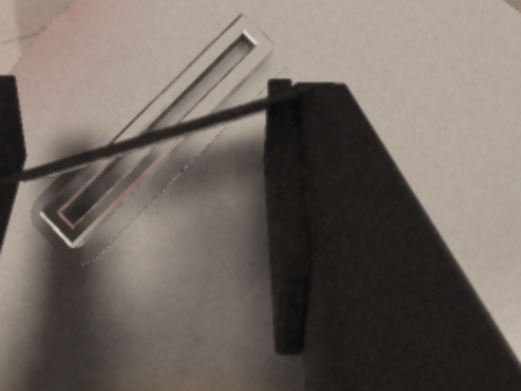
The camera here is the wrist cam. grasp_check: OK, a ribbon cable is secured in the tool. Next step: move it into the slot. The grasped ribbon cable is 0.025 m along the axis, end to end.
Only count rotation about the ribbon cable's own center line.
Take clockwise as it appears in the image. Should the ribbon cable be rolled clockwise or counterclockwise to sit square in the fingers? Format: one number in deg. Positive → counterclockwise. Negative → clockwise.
-17
